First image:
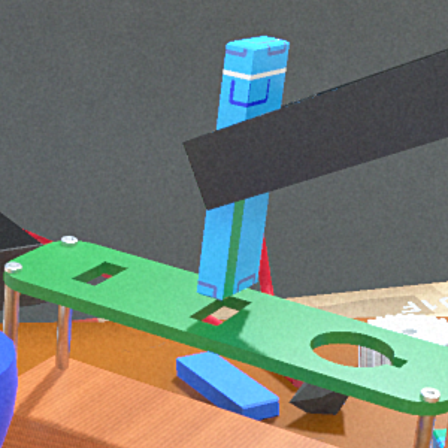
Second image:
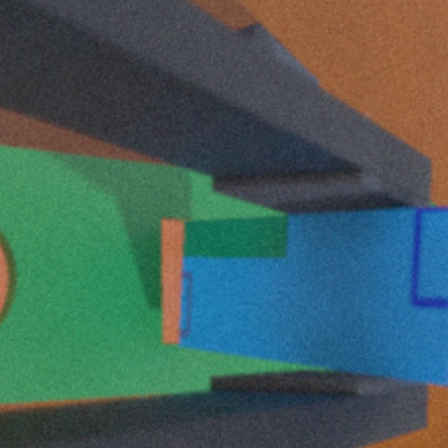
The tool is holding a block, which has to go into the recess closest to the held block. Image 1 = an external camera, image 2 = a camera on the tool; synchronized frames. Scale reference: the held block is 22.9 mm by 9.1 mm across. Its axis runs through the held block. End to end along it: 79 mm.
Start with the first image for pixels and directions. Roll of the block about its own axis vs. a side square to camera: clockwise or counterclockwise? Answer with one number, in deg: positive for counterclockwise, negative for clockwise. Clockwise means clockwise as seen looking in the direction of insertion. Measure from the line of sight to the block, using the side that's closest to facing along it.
-27
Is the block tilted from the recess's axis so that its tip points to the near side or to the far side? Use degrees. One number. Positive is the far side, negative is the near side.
-3
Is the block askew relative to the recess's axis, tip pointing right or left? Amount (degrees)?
left, 1 deg
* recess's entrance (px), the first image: (221, 309)
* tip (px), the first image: (227, 289)
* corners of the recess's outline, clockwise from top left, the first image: (188, 317), (224, 294), (252, 302), (217, 325)
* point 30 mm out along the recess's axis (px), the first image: (230, 220)
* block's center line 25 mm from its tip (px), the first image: (236, 213)
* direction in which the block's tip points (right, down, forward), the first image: [-0.12, 0.95, 0.30]
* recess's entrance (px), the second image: (186, 281)
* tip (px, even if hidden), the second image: (201, 285)
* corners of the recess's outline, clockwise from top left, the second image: (161, 217), (208, 220), (209, 343), (163, 344)
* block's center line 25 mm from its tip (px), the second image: (280, 288)
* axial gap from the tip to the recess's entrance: 6.9 mm
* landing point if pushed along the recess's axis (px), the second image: (182, 286)
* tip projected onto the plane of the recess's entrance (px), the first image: (225, 309)
